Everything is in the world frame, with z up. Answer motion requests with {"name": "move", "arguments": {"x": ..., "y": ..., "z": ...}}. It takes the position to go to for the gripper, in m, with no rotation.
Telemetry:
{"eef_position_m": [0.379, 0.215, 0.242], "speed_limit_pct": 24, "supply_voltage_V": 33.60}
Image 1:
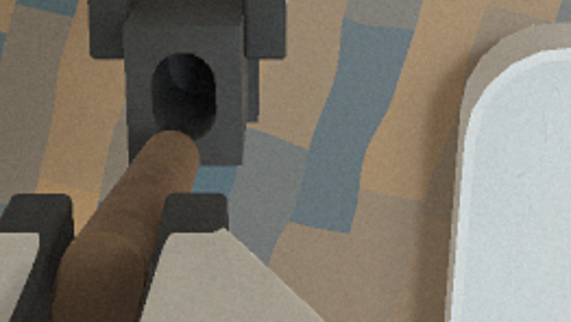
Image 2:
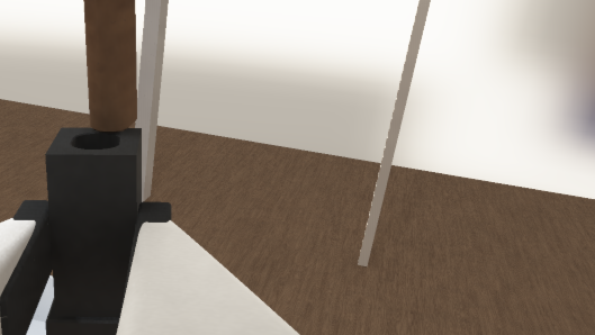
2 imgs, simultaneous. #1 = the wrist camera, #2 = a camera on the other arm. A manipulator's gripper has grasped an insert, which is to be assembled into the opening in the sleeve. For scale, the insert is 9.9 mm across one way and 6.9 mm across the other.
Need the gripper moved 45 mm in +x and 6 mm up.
{"name": "move", "arguments": {"x": 0.424, "y": 0.215, "z": 0.248}}
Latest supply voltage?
33.60 V
